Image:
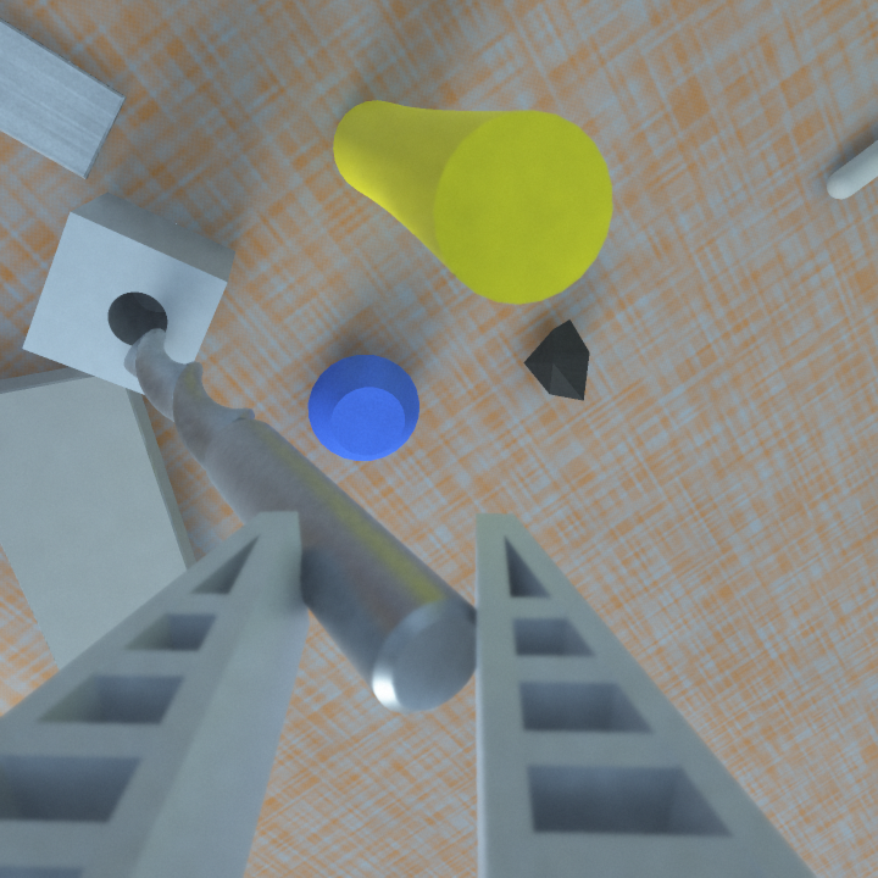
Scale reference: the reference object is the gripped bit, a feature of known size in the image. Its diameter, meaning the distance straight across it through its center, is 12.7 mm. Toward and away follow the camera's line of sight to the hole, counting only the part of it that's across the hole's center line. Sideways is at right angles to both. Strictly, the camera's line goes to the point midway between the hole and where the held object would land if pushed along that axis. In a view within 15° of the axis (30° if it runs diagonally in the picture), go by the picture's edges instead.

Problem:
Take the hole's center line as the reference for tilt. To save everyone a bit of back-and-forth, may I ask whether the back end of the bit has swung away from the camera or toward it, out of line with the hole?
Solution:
Toward
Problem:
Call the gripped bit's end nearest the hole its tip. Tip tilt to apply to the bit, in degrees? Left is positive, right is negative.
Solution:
-16°
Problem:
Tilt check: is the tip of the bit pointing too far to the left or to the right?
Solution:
left
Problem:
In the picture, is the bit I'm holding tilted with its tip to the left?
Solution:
Yes
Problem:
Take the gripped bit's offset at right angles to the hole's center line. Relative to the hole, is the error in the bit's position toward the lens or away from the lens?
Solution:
Away from the lens
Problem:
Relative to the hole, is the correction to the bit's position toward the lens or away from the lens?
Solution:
Toward the lens
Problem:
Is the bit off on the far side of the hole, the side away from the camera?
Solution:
Yes
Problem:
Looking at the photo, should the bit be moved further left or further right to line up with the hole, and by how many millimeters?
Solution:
Further left, 5 mm
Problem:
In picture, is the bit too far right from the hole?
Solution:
Yes
